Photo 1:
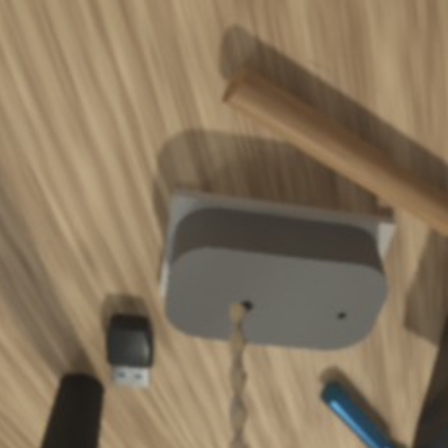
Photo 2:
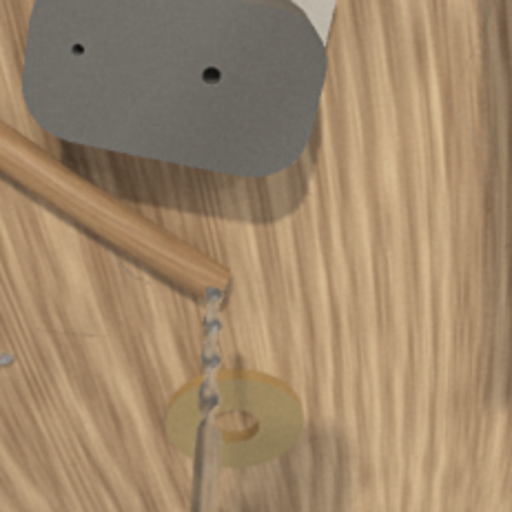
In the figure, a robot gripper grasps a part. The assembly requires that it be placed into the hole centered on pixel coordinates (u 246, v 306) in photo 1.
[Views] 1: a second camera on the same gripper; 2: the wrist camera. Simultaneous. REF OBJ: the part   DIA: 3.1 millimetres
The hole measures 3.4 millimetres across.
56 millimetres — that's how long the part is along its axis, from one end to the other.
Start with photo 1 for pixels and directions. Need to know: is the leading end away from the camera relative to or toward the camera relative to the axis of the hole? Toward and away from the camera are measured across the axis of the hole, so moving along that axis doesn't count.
toward
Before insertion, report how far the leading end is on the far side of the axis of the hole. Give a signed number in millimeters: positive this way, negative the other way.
-27.9
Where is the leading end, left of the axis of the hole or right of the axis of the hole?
left
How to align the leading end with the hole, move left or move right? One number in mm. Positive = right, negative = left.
1.8
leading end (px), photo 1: [238, 306]
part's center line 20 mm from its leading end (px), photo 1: [238, 392]
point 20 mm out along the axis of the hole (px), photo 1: [247, 369]
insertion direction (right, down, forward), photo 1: [-0.02, -0.50, 0.87]
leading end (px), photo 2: [214, 290]
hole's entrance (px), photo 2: [211, 76]
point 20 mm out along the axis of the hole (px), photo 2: [208, 115]
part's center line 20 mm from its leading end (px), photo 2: [211, 374]
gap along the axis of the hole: 25.9 mm
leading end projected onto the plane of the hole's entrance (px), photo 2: [217, 213]
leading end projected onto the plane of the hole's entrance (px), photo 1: [238, 220]
